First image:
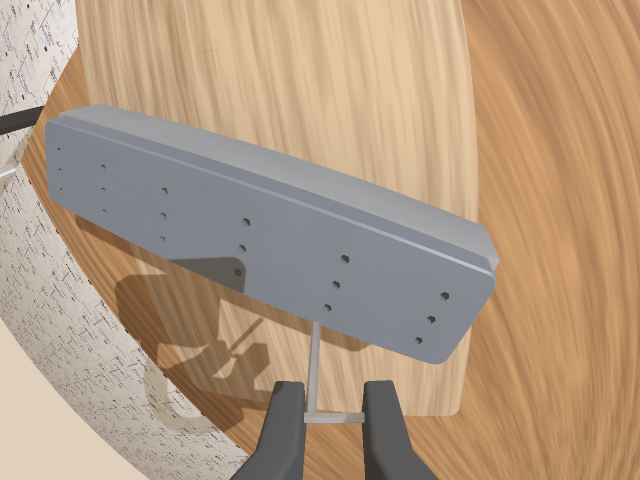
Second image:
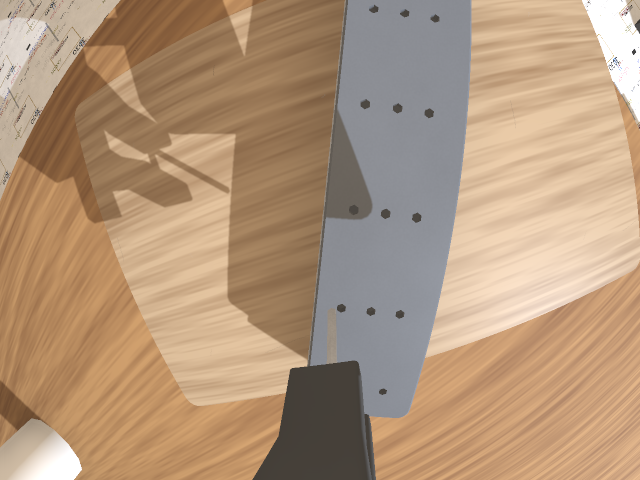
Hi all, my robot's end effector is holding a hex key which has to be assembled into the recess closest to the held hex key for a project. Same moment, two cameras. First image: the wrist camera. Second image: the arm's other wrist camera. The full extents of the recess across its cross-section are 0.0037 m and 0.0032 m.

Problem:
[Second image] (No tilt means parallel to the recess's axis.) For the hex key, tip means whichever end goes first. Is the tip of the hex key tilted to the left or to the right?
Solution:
The tip is tilted to the left.

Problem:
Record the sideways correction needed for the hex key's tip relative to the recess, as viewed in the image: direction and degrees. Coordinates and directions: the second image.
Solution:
Right, 4°

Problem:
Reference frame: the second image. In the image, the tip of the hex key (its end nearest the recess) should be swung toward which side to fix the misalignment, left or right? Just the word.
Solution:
right

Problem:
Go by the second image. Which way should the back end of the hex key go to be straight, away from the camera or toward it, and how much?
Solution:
Toward the camera, 13 degrees.

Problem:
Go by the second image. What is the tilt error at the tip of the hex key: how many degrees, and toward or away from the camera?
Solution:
13° toward the camera

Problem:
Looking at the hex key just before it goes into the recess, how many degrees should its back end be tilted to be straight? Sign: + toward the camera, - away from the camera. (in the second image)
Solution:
+13°

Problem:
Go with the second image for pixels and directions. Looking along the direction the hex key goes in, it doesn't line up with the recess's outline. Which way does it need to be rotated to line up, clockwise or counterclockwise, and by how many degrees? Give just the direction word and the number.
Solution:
clockwise 17

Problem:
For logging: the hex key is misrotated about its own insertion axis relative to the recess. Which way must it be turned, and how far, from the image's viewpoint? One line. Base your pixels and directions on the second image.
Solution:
clockwise 17 degrees

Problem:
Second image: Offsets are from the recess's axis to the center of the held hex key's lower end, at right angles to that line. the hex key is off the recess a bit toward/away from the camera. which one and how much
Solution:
toward, 1.6 mm

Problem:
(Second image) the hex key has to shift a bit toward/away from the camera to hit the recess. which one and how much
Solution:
away, 1.6 mm

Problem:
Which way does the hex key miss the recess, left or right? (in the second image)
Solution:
left
